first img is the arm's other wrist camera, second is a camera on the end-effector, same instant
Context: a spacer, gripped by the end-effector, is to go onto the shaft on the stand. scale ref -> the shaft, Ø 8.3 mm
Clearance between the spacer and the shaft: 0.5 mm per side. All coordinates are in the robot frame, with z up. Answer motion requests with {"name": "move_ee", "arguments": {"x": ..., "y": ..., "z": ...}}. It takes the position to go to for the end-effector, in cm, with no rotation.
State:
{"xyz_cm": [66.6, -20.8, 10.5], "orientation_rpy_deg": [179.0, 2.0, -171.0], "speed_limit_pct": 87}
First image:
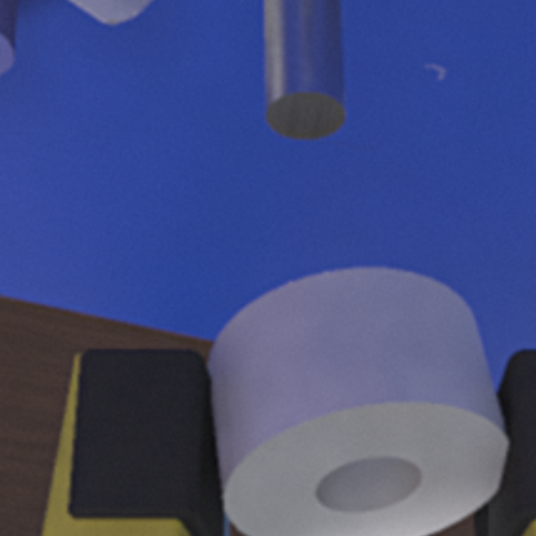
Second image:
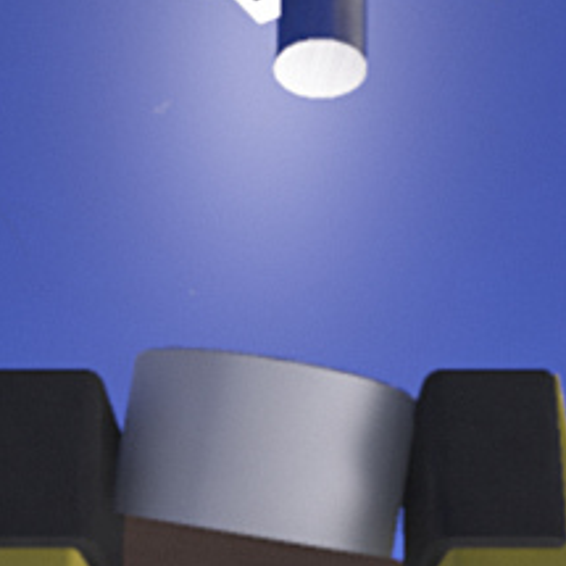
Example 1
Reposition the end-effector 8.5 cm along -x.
{"name": "move_ee", "arguments": {"x": 58.1, "y": -20.8, "z": 10.5}}

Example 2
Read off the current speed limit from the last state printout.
87%

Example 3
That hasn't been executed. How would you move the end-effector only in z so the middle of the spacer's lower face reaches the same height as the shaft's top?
{"name": "move_ee", "arguments": {"x": 66.6, "y": -20.8, "z": 7.6}}
